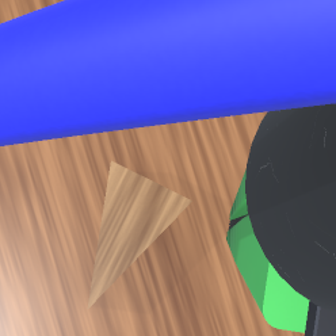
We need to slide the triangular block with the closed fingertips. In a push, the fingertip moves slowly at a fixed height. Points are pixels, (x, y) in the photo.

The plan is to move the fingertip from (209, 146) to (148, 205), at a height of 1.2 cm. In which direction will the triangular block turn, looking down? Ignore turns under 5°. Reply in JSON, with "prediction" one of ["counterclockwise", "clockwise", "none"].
{"prediction": "none"}
